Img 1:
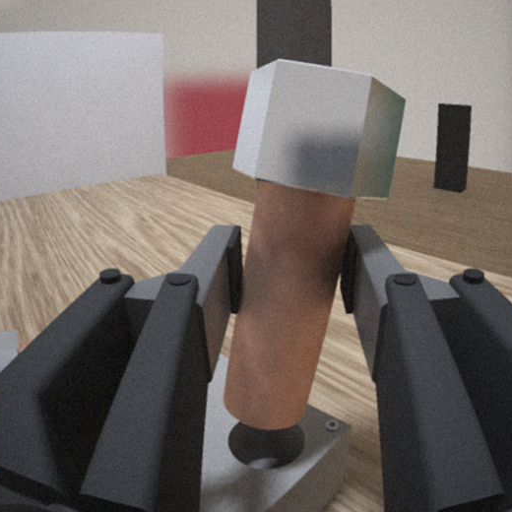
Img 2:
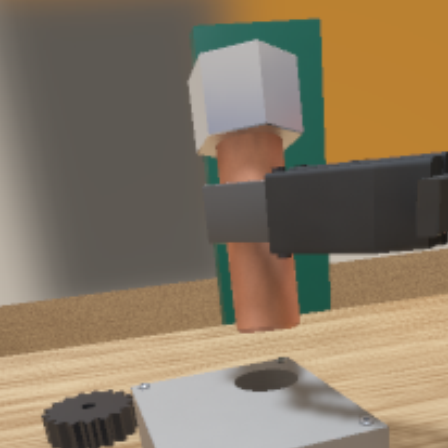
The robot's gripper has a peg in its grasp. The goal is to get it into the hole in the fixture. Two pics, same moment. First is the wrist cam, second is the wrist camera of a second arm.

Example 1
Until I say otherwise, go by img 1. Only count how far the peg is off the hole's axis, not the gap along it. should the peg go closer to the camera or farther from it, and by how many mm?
farther from the camera, 3.4 mm

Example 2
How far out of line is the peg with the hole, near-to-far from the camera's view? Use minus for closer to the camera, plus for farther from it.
-3.4 mm

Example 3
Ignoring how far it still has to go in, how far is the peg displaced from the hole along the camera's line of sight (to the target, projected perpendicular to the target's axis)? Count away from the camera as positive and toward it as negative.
-3.4 mm

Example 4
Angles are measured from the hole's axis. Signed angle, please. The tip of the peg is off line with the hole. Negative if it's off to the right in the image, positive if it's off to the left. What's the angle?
12°

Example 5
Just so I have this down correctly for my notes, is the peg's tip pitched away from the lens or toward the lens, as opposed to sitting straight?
Toward

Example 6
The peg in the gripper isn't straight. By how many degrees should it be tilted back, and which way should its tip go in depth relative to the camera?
8°, tip away from the camera
